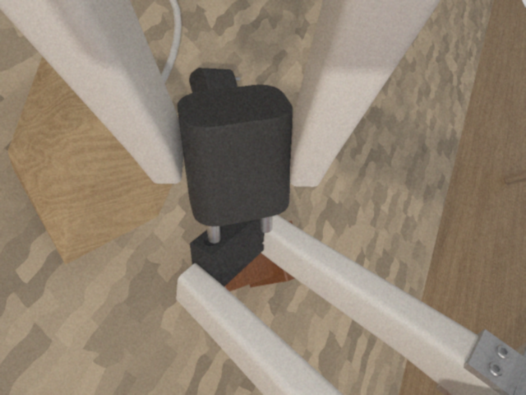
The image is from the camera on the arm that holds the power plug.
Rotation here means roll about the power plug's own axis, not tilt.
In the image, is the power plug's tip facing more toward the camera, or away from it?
Away
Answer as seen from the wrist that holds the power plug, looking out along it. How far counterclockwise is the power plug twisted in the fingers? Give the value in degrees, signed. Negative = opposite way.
16.0
